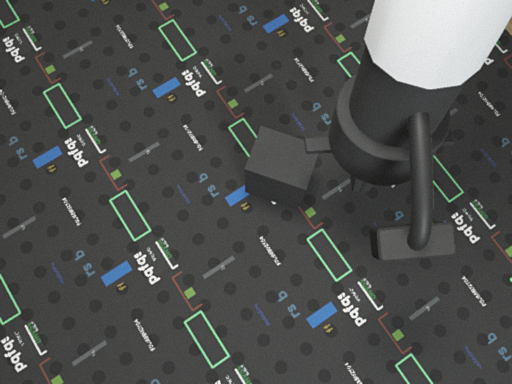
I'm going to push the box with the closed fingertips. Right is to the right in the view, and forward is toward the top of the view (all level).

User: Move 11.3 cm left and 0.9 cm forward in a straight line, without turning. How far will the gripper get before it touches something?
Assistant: About 3.9 cm
